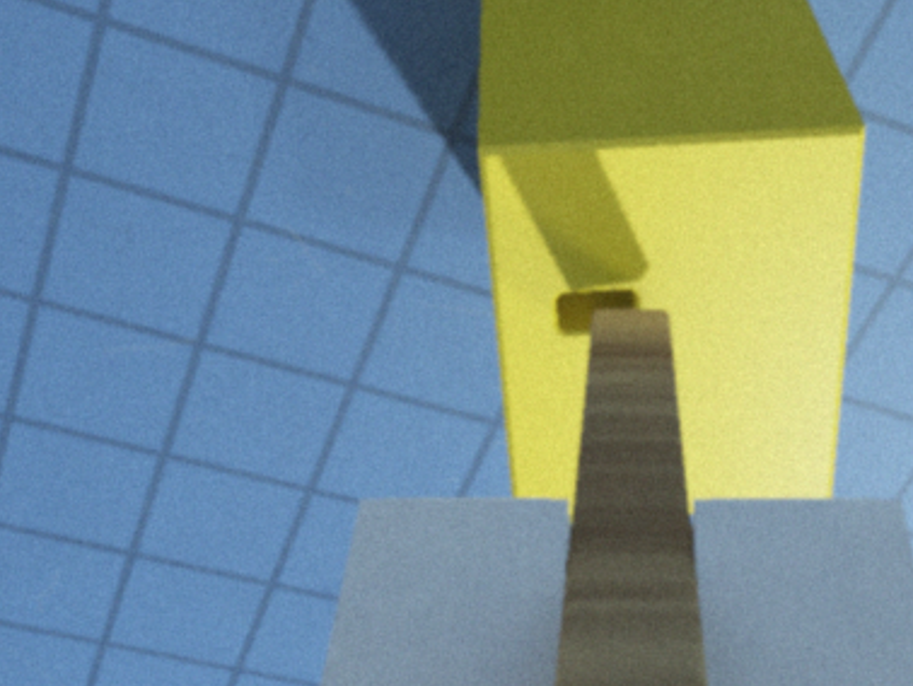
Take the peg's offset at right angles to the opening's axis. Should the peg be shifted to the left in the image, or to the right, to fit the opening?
It should be shifted to the left.

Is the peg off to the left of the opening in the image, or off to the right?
It's off to the right.

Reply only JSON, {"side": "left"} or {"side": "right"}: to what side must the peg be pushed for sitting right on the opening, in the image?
{"side": "left"}

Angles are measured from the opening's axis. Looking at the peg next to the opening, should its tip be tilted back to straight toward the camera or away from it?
Its tip should be tilted back toward the camera.

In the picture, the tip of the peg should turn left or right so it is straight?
left
